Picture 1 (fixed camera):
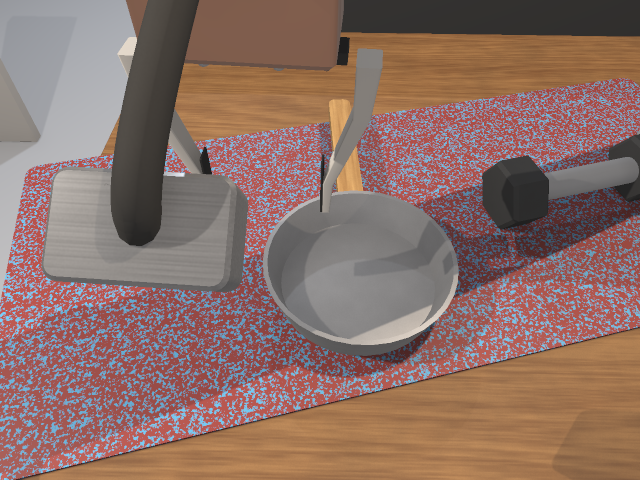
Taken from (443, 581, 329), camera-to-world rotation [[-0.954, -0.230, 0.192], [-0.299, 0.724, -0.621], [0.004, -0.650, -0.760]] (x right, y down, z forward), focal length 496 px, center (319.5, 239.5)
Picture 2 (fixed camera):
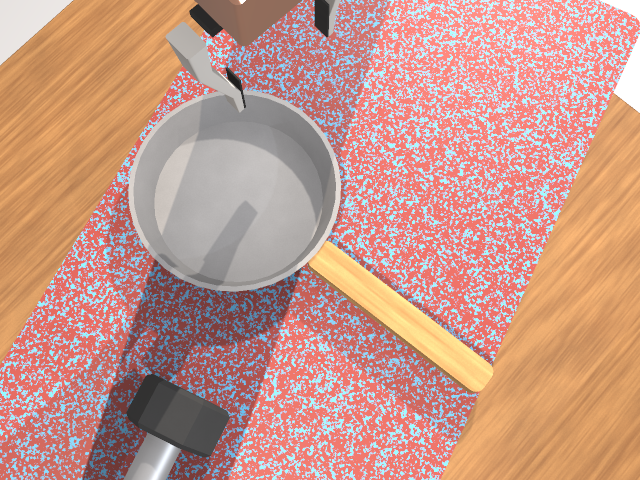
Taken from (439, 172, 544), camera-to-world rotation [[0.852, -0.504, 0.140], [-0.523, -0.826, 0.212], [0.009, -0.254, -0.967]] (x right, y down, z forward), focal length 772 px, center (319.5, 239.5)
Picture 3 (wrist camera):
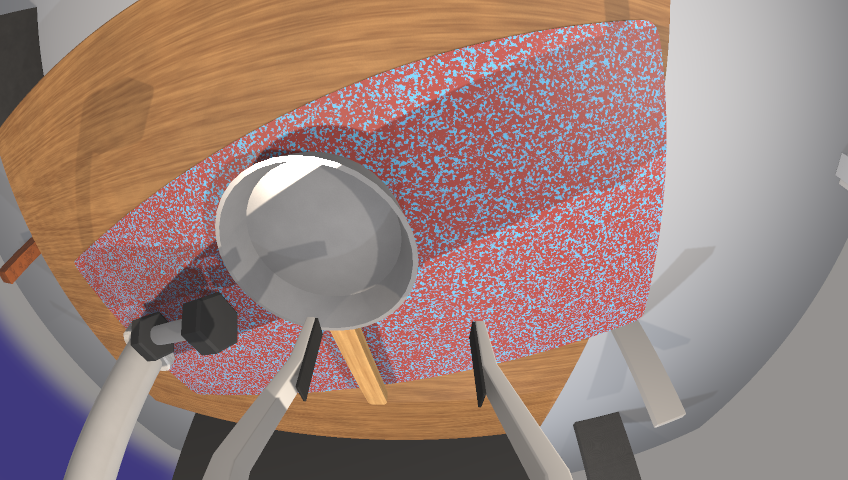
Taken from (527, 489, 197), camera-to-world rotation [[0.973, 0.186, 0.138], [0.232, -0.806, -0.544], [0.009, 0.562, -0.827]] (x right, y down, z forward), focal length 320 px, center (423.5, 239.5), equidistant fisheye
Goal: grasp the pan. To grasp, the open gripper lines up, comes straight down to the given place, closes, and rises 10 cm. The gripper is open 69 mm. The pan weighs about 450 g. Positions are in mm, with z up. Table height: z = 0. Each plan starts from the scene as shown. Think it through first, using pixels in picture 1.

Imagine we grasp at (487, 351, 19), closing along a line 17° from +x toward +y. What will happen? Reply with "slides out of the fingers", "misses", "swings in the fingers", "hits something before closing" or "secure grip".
Open fingertips: (308, 270) and (397, 271)
Their height above the table: 19 mm
Way in: clear.
Between the pads: nothing. They close 15 mm short of it.
Answer: misses

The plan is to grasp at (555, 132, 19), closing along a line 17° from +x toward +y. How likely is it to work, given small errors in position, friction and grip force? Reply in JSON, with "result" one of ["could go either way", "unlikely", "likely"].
Open fingertips: (312, 101) and (375, 101)
Their height above the table: 19 mm
Way in: clear.
Between the pads: nothing. They close 5 mm to the side of it.
Answer: {"result": "unlikely"}
